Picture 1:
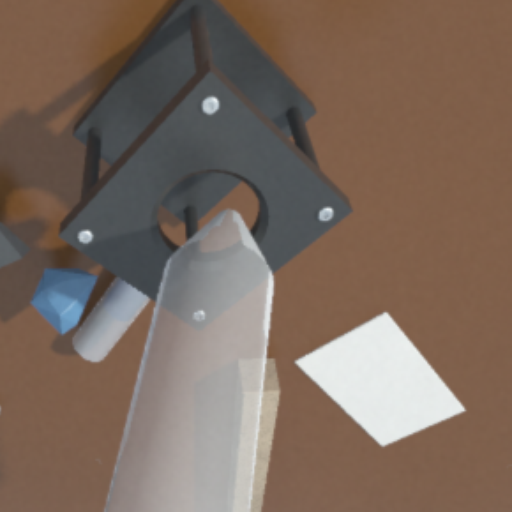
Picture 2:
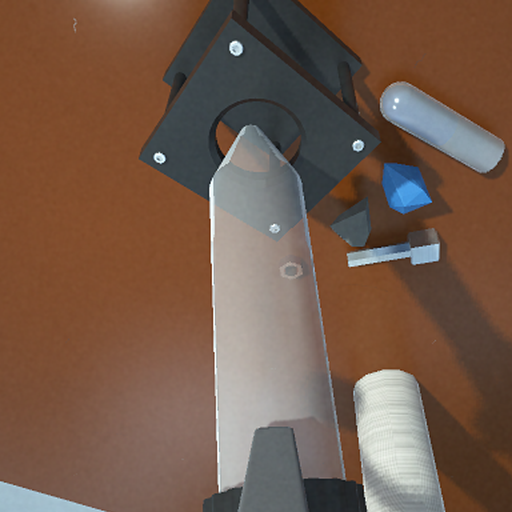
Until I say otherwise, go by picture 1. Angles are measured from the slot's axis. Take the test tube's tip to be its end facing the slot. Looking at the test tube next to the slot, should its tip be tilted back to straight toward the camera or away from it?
Its tip should be tilted back away from the camera.

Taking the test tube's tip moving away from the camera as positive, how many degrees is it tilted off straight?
-2°

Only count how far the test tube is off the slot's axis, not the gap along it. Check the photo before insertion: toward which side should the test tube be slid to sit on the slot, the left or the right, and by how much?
The left, 5.6 mm

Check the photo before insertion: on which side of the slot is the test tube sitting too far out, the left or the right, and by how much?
The right, 5.6 mm

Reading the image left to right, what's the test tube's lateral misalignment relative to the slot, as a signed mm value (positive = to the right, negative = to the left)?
+5.6 mm

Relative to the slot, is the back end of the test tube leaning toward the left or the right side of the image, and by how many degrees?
Toward the left side, 12 degrees

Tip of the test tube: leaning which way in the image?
Right

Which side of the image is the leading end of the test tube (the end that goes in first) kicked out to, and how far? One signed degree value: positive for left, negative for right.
-12°

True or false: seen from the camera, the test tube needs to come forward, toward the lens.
False

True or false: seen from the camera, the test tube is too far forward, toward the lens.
True
